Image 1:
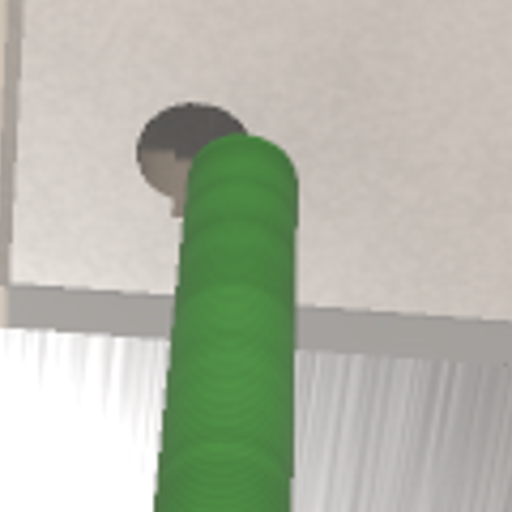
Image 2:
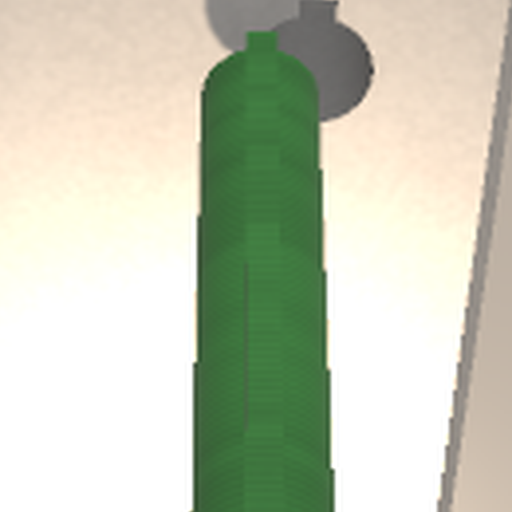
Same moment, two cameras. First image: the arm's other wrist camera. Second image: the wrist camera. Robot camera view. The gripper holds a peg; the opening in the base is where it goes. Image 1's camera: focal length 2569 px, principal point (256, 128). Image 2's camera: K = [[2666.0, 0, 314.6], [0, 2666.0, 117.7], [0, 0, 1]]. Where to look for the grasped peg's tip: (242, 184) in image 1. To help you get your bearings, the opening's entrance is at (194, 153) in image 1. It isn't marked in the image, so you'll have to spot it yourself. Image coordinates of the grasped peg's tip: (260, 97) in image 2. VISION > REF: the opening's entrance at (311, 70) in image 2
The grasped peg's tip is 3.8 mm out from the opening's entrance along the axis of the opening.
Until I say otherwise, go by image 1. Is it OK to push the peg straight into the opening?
Not yet. Swing the peg's back end 4° away from the camera, pivoting on its tip. Turn it 4° clockwise, as seen from its back end. Move the peg 3.3 mm left. Then slide it straight in.
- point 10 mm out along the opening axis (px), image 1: (191, 232)
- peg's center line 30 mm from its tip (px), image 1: (227, 427)
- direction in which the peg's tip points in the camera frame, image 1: [0.02, -0.44, 0.90]
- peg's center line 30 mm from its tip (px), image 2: (262, 404)
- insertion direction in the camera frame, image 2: [0.00, -0.50, 0.87]
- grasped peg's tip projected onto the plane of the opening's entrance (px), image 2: (261, 68)
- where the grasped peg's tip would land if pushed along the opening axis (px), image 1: (242, 155)

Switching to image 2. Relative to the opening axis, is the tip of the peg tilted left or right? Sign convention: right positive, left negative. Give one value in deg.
-1

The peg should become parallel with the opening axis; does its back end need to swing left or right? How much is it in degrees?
left, 1°
